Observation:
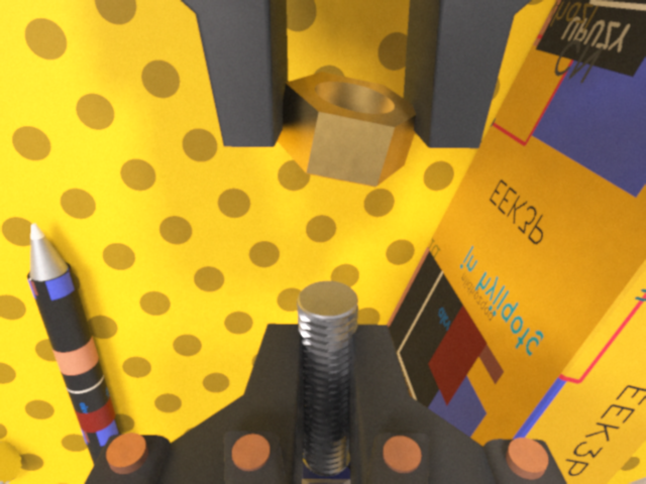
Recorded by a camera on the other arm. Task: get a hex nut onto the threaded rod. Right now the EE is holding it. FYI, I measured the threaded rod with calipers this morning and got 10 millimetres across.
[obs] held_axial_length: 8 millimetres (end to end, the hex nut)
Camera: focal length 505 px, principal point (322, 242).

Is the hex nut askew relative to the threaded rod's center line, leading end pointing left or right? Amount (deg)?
left, 12°

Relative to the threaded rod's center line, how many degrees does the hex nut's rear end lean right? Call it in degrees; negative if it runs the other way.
12

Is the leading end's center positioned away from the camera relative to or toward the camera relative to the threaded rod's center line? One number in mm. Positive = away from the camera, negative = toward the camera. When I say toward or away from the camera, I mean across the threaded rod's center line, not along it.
4

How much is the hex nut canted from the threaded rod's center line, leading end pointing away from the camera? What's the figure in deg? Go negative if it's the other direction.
3

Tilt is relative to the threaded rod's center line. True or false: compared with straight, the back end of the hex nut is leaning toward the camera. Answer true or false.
true

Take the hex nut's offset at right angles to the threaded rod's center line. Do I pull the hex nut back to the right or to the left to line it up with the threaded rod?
left

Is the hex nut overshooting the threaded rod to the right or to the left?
right
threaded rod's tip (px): (327, 297)
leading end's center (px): (340, 154)
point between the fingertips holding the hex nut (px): (347, 129)
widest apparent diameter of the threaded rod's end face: 61 px
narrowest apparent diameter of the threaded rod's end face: 37 px
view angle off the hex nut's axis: 66°
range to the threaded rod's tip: 8.0 cm
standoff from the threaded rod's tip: 22 mm
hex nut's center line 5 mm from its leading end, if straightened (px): (341, 120)
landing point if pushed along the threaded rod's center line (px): (337, 282)
